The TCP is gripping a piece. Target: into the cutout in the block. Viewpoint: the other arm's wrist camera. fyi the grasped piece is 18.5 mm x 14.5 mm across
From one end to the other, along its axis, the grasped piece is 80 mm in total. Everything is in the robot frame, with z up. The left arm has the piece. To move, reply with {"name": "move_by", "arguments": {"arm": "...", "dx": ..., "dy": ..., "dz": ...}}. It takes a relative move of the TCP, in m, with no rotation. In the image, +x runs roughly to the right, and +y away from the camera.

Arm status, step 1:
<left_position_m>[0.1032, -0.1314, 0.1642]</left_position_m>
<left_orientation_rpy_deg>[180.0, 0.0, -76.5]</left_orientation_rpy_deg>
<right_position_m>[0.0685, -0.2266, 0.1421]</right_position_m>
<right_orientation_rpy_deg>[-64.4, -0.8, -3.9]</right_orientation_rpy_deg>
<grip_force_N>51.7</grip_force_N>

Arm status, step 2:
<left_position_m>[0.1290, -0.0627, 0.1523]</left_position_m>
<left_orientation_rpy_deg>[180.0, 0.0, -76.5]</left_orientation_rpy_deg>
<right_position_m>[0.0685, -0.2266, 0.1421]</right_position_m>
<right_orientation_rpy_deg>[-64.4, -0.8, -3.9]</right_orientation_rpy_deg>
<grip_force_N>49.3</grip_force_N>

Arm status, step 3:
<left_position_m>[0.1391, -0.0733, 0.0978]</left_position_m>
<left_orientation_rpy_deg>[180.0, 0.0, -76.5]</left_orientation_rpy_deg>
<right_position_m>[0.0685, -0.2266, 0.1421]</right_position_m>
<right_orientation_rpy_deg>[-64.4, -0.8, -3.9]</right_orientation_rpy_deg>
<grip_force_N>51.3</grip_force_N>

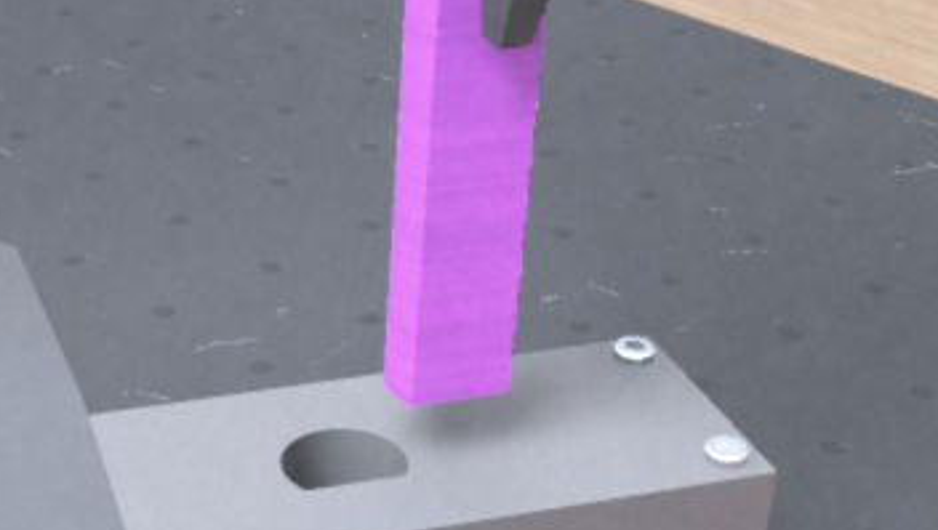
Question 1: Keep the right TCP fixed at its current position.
{"name": "move_by", "arguments": {"arm": "right", "dx": 0.0000, "dy": 0.0000, "dz": 0.0000}}
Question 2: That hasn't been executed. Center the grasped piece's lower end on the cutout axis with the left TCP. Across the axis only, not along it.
{"name": "move_by", "arguments": {"arm": "left", "dx": -0.0153, "dy": -0.0049, "dz": 0.0000}}
